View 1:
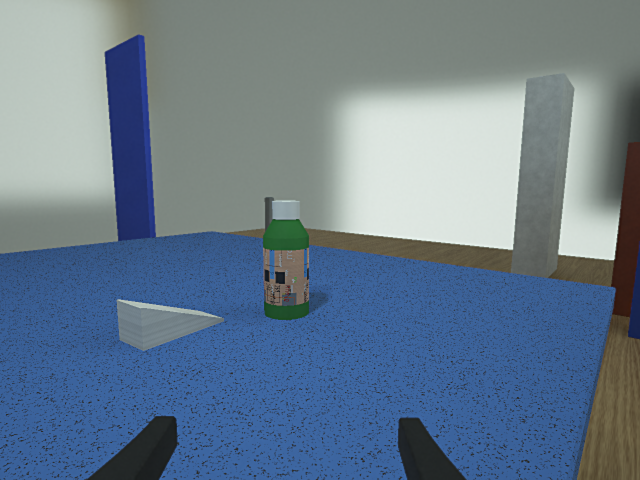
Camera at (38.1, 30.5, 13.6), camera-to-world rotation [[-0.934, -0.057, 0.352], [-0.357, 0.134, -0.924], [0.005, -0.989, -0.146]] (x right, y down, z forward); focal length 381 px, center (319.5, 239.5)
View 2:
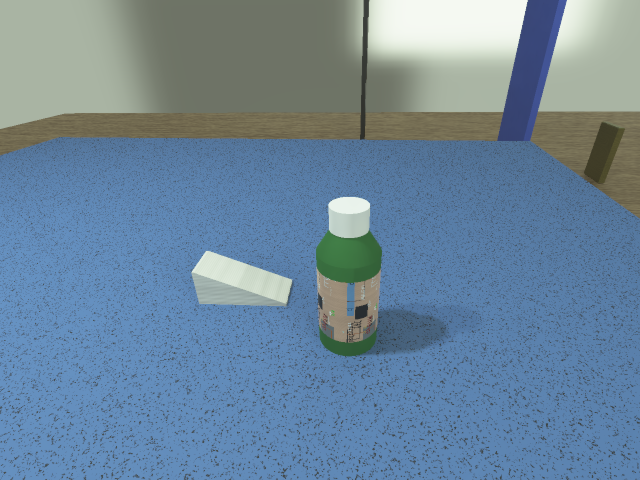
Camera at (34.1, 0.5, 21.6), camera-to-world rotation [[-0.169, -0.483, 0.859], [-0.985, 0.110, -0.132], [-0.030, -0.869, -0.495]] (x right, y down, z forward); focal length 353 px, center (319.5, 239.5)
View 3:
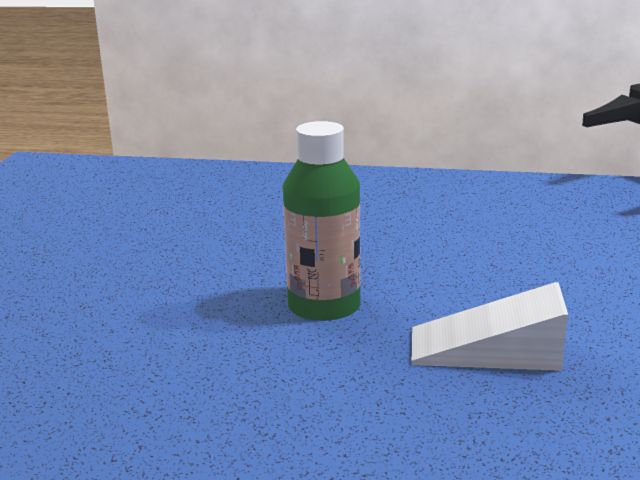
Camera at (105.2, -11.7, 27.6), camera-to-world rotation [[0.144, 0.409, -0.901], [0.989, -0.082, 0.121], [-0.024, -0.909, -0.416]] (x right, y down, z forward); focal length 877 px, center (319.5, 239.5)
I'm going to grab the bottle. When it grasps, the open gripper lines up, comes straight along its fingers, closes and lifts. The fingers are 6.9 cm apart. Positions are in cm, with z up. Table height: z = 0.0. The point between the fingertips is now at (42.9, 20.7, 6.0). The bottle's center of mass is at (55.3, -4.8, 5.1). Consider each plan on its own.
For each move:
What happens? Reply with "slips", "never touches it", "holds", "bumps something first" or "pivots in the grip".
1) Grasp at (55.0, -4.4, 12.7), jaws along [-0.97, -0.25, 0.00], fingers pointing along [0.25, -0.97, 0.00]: never touches it
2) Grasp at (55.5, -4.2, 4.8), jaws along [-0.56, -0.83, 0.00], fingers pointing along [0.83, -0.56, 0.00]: holds
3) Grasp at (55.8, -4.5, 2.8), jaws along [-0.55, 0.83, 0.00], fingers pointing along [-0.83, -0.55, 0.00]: bumps something first
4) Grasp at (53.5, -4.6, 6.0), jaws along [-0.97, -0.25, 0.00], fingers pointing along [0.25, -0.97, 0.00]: bumps something first
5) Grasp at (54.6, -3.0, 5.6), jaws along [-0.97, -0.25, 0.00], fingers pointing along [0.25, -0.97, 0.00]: slips
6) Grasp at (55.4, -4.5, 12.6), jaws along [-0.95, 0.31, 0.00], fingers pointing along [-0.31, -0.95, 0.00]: never touches it
